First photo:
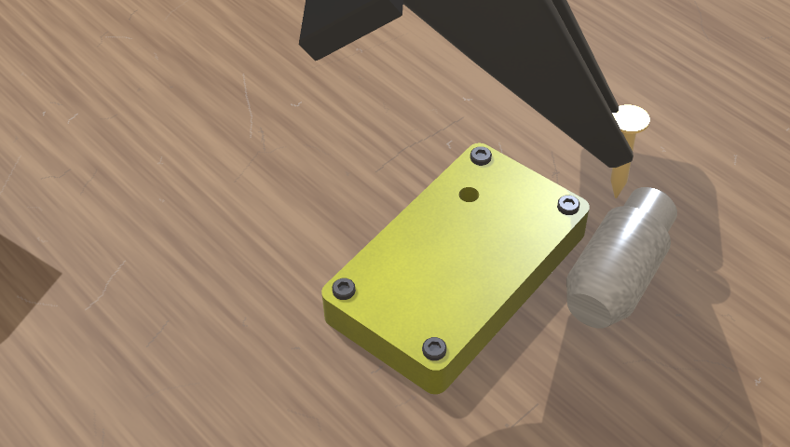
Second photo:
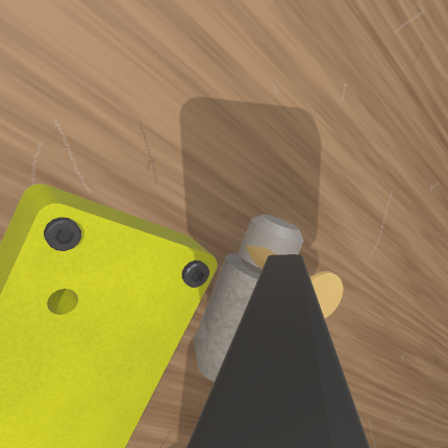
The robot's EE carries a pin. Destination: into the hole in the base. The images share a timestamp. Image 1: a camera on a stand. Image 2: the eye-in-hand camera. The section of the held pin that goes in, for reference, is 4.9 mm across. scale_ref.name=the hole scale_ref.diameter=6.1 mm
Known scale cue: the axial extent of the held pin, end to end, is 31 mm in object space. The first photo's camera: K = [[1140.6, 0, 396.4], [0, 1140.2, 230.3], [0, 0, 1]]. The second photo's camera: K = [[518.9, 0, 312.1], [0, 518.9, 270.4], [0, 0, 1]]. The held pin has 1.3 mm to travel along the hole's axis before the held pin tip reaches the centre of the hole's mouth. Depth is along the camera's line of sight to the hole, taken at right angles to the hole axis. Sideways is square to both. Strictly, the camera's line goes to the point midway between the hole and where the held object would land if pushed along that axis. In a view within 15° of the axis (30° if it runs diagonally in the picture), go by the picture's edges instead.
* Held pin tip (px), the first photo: x=615, y=197
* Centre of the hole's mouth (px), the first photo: x=468, y=194
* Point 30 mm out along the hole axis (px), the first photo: x=472, y=123
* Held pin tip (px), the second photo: x=246, y=246
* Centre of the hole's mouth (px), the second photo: x=62, y=301
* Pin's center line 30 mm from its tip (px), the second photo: x=318, y=294
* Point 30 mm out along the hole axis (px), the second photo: x=111, y=383
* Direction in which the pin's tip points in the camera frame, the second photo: [-0.59, -0.37, 0.71]
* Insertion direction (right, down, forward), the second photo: [-0.60, -0.42, 0.68]
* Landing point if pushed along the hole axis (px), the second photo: x=243, y=244
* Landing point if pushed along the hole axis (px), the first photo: x=615, y=200
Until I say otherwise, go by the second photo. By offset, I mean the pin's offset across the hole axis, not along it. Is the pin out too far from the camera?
Yes
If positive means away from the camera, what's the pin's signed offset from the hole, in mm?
+20.7 mm
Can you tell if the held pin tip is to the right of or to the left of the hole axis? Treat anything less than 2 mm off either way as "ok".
Right
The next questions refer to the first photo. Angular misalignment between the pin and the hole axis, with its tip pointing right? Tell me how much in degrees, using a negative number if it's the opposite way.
1
